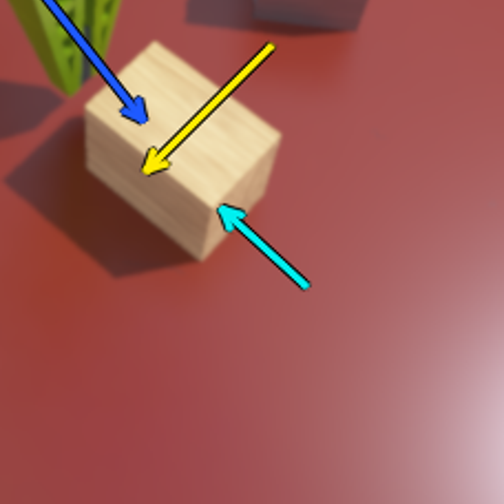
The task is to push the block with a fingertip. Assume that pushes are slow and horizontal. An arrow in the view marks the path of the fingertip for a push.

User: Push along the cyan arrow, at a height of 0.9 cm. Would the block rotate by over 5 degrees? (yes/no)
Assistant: no
